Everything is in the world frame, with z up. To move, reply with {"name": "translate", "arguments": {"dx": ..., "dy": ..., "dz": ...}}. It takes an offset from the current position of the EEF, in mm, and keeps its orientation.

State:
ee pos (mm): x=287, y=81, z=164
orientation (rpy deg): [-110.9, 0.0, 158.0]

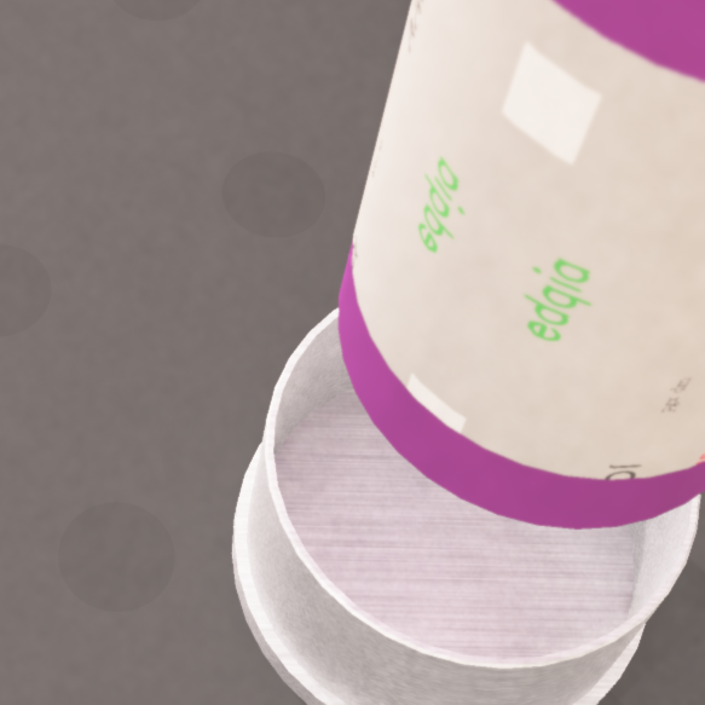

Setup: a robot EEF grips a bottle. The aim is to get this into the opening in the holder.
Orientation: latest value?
[-110.9, 0.0, 158.0]

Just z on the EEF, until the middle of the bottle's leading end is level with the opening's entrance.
{"name": "translate", "arguments": {"dx": 0, "dy": 0, "dz": -34}}
